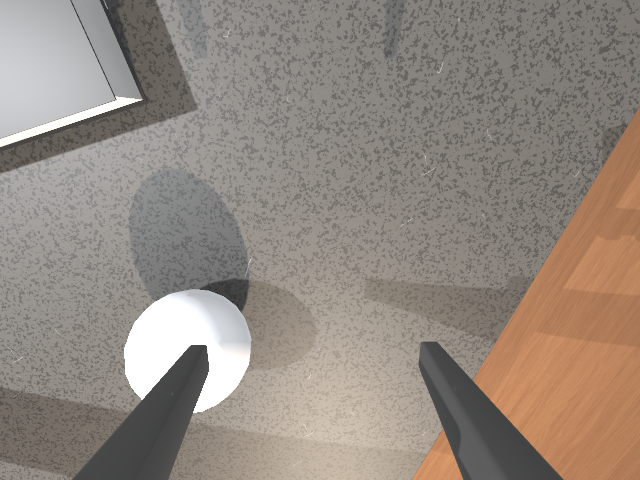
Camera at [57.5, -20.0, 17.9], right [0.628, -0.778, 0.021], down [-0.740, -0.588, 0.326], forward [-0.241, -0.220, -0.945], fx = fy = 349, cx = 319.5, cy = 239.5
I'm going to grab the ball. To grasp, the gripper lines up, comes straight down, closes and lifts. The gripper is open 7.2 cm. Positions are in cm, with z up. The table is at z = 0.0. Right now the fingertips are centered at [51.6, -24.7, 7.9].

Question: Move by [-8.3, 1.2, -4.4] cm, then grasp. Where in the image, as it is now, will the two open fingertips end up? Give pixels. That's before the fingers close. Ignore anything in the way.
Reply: [123, 397] and [265, 394]

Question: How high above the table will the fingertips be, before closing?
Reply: 3.5 cm

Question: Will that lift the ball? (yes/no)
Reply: no
